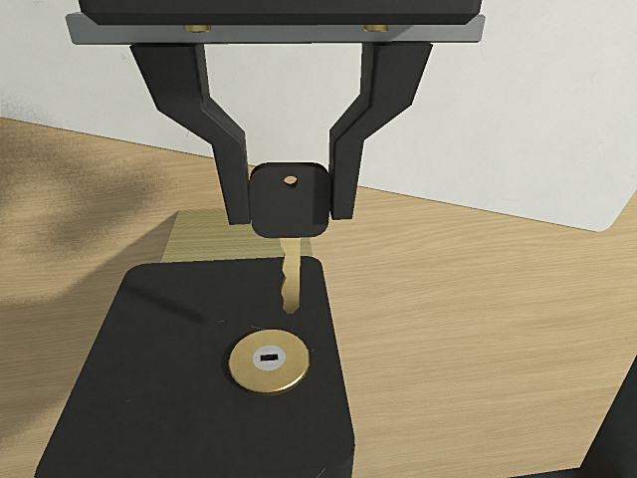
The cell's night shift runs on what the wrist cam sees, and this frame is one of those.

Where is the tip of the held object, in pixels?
(289, 311)

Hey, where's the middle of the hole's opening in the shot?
(269, 357)

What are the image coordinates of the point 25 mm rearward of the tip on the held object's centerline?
(290, 252)

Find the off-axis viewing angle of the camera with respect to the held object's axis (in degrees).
47.4

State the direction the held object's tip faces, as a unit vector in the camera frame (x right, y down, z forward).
[-0.04, 0.84, 0.54]

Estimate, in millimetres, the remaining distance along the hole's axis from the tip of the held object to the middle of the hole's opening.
21.9 mm

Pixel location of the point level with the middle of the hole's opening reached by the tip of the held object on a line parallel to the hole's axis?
(290, 354)

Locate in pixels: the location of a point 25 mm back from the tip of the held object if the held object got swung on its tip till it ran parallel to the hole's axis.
(288, 252)

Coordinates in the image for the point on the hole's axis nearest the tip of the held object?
(266, 313)

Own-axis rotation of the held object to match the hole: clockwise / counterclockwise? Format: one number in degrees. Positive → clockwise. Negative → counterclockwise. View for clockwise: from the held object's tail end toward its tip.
0.0

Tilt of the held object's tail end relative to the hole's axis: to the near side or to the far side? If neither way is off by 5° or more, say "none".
none

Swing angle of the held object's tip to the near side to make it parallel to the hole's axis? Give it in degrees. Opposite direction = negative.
0.3

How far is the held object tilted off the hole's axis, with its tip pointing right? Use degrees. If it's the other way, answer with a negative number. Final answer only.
-1.3

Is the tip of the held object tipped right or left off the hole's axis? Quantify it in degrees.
1.3° left
